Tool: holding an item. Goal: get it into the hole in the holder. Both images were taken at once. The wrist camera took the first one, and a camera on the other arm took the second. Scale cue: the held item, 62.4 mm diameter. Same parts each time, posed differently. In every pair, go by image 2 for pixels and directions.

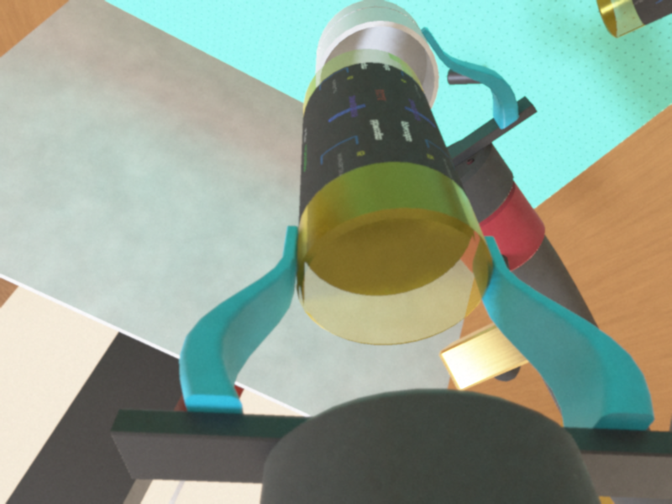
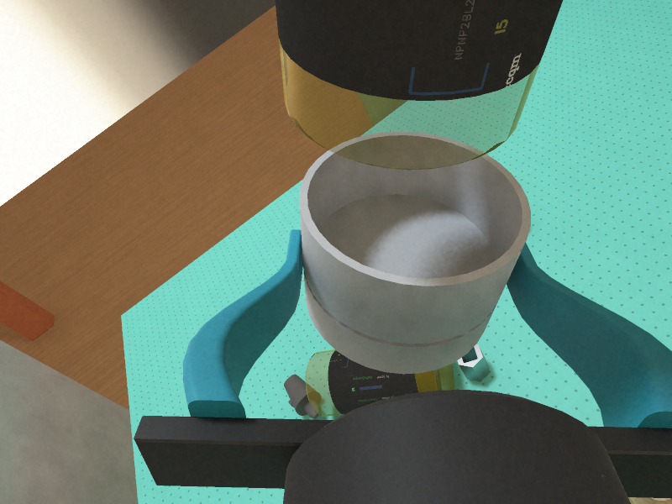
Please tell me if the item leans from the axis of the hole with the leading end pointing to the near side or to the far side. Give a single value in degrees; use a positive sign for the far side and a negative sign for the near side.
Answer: +2.3

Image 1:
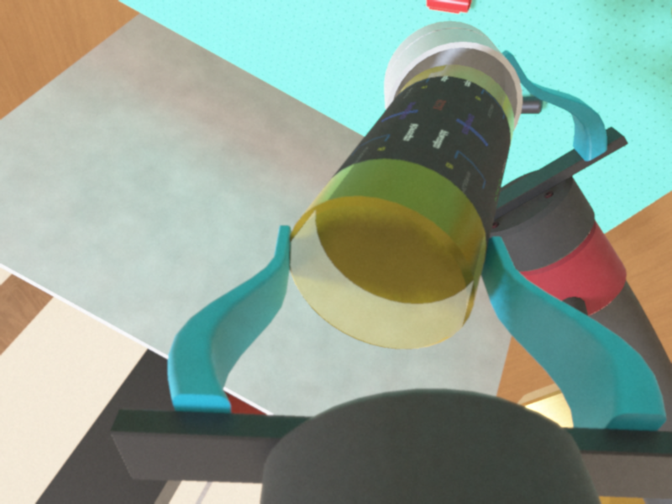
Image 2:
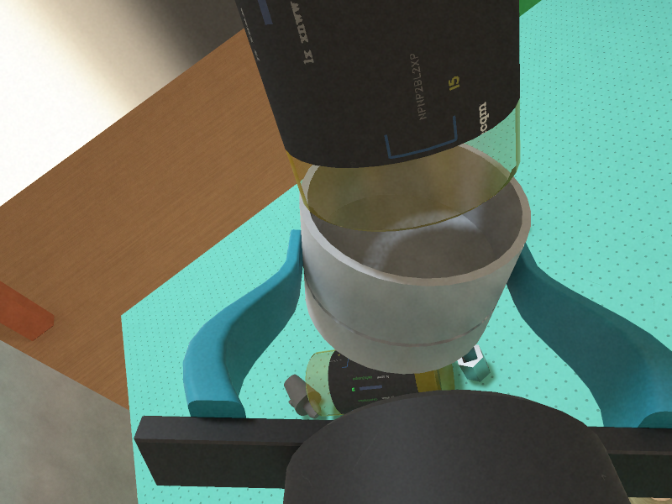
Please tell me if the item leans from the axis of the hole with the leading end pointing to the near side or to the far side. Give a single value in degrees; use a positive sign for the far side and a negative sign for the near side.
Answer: -7.7

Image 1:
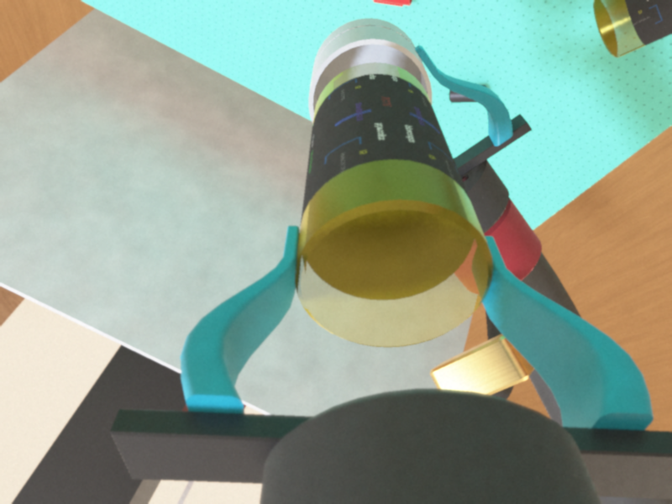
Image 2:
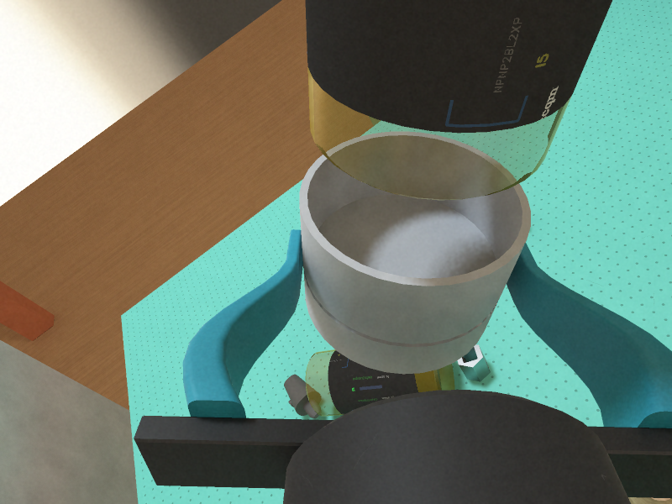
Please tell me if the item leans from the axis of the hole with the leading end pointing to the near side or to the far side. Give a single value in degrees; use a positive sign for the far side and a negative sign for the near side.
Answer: 0.0
